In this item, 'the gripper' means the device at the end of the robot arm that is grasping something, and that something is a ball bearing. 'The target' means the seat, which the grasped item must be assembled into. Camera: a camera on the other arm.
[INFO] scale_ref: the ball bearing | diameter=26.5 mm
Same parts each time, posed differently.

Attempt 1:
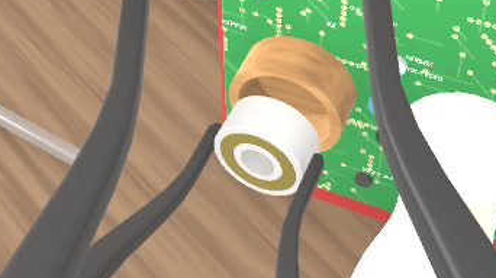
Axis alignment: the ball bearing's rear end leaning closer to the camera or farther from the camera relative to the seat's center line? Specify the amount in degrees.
1 deg farther

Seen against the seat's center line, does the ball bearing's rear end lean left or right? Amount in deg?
2 deg left

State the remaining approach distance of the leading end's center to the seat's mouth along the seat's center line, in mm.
5 mm

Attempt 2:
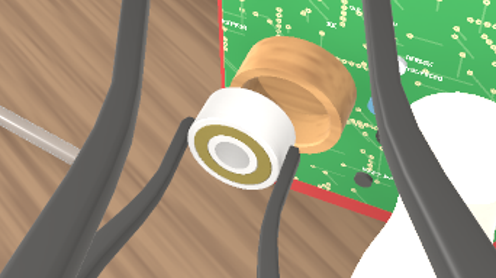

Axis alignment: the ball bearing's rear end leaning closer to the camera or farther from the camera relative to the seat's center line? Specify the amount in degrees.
2 deg closer

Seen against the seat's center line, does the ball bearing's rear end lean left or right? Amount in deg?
1 deg left

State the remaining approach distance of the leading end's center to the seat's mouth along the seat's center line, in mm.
9 mm

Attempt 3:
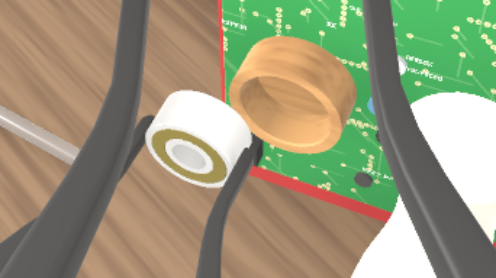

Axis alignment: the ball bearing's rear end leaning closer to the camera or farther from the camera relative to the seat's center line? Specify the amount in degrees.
3 deg farther

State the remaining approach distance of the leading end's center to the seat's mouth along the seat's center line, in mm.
11 mm

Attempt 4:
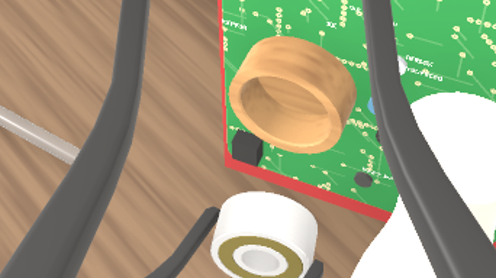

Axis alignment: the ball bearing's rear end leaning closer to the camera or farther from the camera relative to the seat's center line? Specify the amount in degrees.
4 deg closer

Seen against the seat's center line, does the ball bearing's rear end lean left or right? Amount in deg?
11 deg right

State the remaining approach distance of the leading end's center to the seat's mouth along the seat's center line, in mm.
26 mm

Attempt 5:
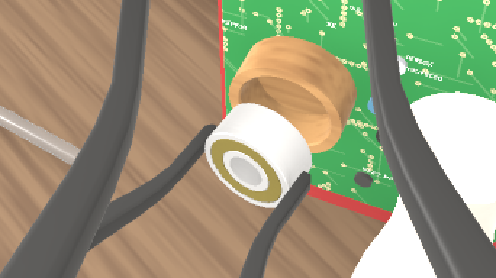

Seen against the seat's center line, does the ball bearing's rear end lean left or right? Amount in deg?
10 deg left

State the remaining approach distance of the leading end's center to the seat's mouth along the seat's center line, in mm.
11 mm

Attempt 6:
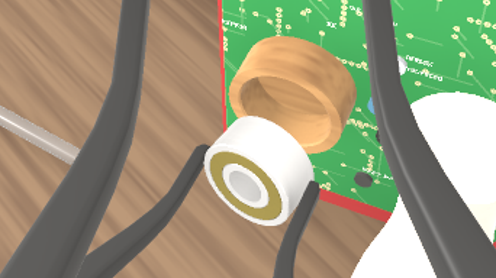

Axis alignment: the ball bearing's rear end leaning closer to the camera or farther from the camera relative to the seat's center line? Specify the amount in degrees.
1 deg closer

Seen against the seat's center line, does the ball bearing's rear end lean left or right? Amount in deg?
12 deg left

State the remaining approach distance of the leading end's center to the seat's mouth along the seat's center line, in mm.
17 mm

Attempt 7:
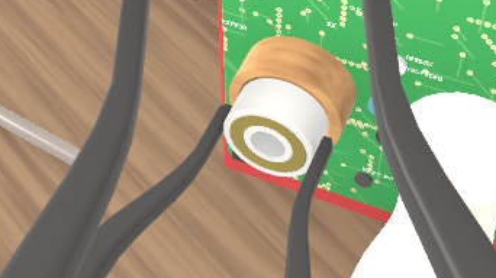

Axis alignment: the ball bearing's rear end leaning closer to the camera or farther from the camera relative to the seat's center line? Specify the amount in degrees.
0 deg

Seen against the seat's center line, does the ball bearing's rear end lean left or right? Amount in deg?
0 deg

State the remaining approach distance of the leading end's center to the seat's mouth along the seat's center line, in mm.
0 mm

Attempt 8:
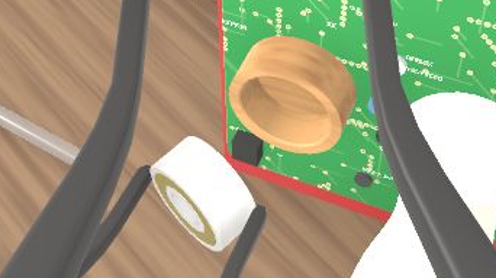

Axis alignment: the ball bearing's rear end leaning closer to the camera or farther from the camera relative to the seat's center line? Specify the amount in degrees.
13 deg farther

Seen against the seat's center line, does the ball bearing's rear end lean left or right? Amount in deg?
20 deg left

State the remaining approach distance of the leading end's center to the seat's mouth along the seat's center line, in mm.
32 mm
